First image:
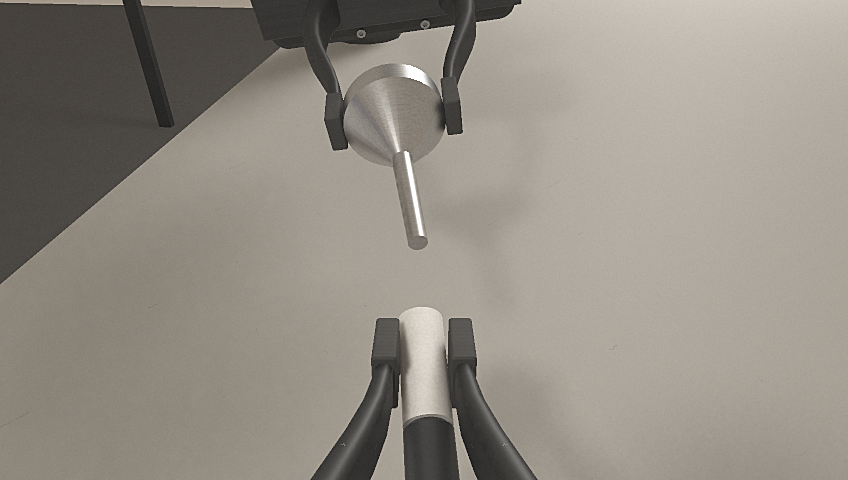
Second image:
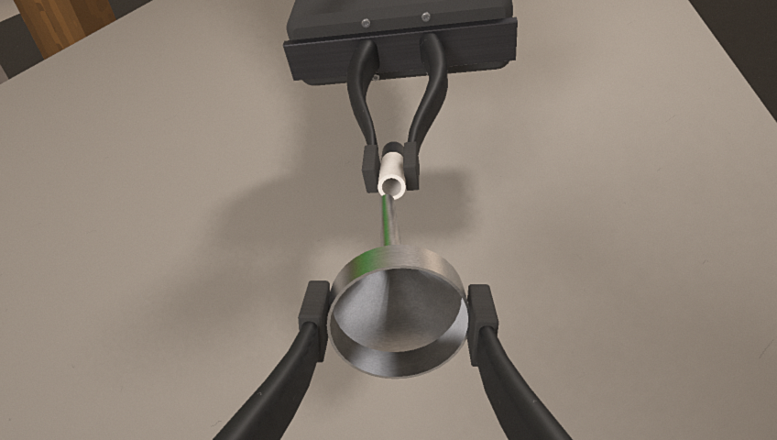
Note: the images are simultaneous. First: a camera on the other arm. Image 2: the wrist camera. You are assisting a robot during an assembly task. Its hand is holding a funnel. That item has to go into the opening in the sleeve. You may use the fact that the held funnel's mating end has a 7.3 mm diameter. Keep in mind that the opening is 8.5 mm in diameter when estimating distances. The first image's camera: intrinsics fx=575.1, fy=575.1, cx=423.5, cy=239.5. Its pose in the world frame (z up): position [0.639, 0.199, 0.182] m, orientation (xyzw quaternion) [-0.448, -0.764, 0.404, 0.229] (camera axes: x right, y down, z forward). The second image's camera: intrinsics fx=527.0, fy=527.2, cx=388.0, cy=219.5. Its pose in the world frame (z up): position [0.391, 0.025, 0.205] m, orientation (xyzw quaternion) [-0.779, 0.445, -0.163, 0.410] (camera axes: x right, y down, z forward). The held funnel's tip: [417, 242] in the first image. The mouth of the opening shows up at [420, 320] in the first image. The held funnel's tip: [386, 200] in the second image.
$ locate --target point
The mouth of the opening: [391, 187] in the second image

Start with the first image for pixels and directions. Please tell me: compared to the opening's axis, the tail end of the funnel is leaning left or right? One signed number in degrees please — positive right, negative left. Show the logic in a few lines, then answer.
Leading end at [417, 242]
50 mm back along its center line: [399, 145]
If it were straight, that would be at [409, 138]
The difference has a component of 10.5 px left
At about 2.85 px/mm, that's 10.5 / 2.85 = 3.7 mm
Its tail end leans asin(3.7 / 50) = 4° that way, so its leading end points right
So: -4

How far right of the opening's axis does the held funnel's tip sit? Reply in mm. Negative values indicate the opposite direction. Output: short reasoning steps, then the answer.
Leading end at [417, 242], opening at [420, 320]
Gap along the axis ≈ 24.2 mm
Pushed straight in, it lands at [423, 310]
Its miss has a component of 4.1 px right
Scale that way ≈ 3.79 px/mm
Offset = 4.1 / 3.79 = 1.1 mm
So: 1.1

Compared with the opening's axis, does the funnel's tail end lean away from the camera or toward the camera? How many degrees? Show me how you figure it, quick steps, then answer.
Leading end at [417, 242]
50 mm back along its center line: [399, 145]
If it were straight, that would be at [409, 138]
The difference has a component of 5.9 px away from the camera
At about 2.31 px/mm, that's 5.9 / 2.31 = 2.6 mm
Its tail end leans asin(2.6 / 50) = 3° that way, so its leading end points toward the camera
So: 3° away

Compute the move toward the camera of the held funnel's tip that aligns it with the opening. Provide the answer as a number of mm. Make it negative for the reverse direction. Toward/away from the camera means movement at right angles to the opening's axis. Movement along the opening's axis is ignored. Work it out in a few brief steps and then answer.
The first image: leading end at [417, 242], opening at [420, 320]
The second image: leading end at [386, 200], opening at [391, 187]
Let g be the gap along the axis, d the offset away from the first image's camera, and s the offset to the right in the first image
s ≈ 1.1 mm
In the first image it looks 22.3 mm out along the axis: 0.82 g - 0.58 d = 22.3
In the second image it looks 5.4 mm out along the axis: 0.38 g + 0.92 d + 0.11 s = 5.4
Solving: g = 24.2 mm, d = -4.3 mm
So: -4.3

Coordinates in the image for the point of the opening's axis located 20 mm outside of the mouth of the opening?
[415, 263]

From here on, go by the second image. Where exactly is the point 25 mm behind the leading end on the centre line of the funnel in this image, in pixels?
[390, 233]

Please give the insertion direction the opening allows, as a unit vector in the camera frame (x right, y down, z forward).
[0.03, -0.44, 0.90]

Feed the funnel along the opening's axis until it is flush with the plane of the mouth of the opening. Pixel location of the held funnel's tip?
[388, 178]

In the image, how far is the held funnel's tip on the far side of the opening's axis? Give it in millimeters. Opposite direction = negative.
-4.1

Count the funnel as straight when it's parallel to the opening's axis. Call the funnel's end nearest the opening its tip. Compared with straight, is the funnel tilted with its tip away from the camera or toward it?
It's tilted with its tip toward the camera.
